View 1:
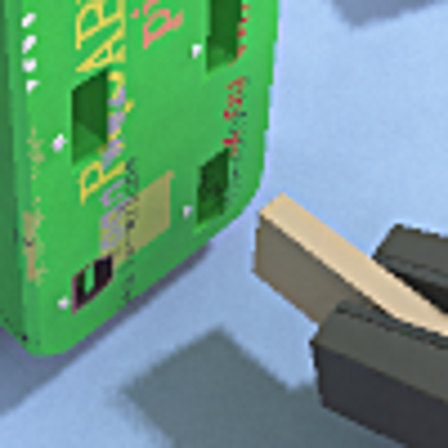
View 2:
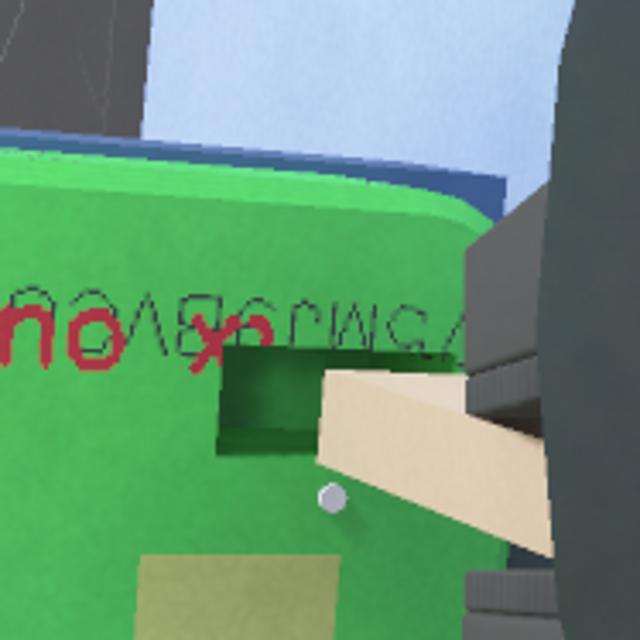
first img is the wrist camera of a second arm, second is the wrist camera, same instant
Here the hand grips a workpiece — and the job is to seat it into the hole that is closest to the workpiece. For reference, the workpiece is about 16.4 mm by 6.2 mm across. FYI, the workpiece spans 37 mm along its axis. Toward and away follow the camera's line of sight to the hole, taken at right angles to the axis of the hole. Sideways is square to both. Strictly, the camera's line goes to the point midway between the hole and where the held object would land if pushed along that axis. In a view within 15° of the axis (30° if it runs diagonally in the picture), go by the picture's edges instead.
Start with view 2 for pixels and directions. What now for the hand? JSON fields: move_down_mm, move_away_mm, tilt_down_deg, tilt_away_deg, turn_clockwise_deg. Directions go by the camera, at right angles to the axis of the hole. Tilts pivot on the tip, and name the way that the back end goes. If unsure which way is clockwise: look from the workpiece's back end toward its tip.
{"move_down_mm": 1.1, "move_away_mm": -1.0, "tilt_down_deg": 0, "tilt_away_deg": 0, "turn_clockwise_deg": 0}
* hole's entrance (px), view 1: (212, 190)
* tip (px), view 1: (266, 232)
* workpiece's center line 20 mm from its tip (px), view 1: (355, 302)
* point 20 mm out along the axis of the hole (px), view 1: (297, 256)
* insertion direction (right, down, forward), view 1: [-0.68, -0.47, 0.57]
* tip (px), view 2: (431, 419)
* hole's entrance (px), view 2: (339, 404)
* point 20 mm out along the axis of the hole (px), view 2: (466, 449)
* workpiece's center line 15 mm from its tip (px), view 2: (538, 455)
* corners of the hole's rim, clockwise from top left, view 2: (223, 343), (457, 353), (448, 461), (214, 457)
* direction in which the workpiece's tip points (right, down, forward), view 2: [-0.50, -0.17, 0.85]
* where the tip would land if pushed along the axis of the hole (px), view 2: (356, 394)
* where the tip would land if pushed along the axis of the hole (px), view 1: (215, 192)
